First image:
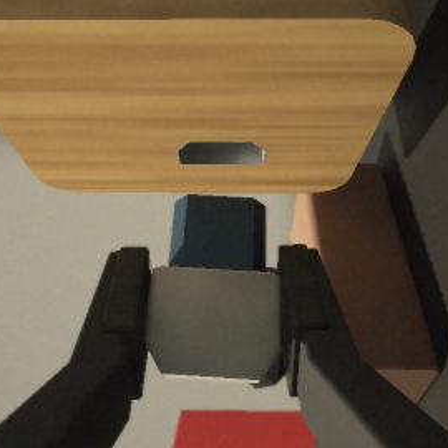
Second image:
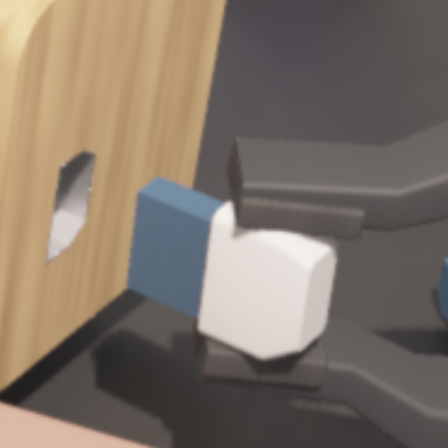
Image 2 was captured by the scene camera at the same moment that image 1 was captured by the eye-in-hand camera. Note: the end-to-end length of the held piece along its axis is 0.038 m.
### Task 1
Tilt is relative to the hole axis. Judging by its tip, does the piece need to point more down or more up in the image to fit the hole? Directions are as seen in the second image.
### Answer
up

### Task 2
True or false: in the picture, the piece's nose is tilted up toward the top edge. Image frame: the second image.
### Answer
False

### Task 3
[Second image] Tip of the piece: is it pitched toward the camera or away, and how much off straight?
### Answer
Away, 2°

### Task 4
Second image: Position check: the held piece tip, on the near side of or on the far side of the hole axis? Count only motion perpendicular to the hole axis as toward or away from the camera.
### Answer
Far side
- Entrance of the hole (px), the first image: (221, 153)
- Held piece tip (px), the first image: (220, 205)
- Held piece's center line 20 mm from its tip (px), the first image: (215, 289)
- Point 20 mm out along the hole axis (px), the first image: (221, 225)
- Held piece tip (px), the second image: (148, 226)
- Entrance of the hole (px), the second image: (71, 202)
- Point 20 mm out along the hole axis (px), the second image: (156, 242)
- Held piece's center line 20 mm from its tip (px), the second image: (235, 263)
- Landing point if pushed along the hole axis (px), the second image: (81, 194)
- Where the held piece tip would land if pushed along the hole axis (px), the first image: (220, 147)

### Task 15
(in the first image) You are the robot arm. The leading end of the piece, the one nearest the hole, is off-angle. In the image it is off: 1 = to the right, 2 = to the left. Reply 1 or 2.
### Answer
1

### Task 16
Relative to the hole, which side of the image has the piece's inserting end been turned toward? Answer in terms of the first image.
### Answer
Right

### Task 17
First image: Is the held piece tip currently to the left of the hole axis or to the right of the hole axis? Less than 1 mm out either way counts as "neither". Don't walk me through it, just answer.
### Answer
neither

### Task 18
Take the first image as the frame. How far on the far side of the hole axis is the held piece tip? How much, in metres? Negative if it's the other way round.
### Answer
-0.0035

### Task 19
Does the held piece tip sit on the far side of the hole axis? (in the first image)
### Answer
No
